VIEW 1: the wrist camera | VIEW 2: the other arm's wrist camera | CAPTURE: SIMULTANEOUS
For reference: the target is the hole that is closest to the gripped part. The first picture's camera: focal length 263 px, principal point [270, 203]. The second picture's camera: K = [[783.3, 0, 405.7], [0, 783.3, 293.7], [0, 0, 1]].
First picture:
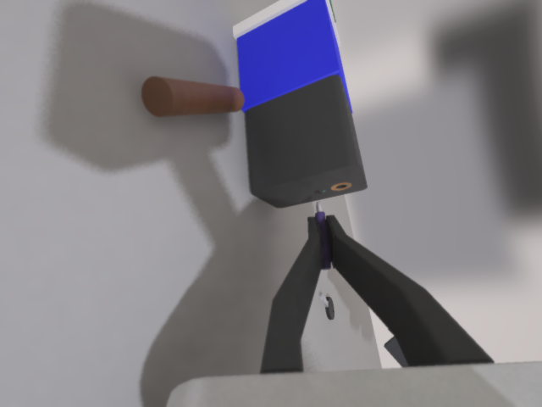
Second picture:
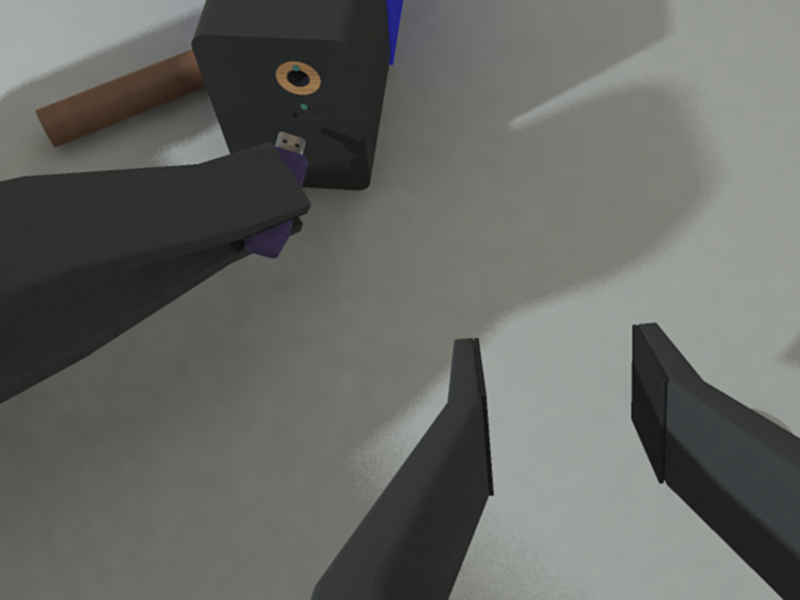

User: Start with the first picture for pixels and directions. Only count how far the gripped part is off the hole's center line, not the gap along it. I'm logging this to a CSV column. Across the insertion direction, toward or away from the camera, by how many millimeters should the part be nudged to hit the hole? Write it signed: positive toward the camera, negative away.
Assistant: -3
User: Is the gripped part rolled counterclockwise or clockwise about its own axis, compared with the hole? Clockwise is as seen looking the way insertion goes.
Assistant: clockwise
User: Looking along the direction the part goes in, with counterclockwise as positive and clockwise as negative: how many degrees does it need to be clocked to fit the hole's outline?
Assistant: 21°
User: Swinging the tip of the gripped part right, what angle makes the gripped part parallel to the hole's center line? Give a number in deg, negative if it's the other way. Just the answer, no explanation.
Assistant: -1
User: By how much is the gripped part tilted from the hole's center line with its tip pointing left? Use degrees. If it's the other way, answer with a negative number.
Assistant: -1
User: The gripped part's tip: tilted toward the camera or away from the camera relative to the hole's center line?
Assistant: away
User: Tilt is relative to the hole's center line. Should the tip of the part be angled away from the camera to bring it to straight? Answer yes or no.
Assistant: no
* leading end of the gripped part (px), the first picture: [318, 203]
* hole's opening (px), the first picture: [317, 192]
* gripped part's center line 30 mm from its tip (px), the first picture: [324, 251]
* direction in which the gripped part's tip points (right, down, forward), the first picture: [-0.06, -0.94, 0.34]
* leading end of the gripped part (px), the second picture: [292, 137]
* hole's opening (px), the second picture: [306, 116]
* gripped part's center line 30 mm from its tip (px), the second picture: [269, 221]
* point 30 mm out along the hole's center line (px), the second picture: [288, 196]
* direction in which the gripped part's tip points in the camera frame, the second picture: [0.14, -0.87, 0.48]
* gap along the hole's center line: 0.8 cm
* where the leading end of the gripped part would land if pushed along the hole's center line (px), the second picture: [297, 115]
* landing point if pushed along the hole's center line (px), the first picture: [316, 191]
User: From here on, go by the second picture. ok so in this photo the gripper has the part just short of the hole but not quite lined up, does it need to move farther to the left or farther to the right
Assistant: farther to the right
